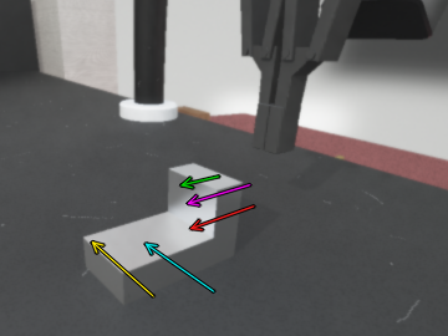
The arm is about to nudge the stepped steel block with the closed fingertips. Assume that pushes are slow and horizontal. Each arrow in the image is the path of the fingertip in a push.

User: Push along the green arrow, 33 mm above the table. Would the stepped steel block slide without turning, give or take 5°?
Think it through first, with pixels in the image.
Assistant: The push goes from [218, 176] to [181, 185].
In the image, it goes mostly left.
The center of mass is at [174, 233]. Projected to the push's height, it's at [175, 201].
The push's line passes above the center of mass.
Pushing left, above the center of mass, turns it counterclockwise.
Answer: No
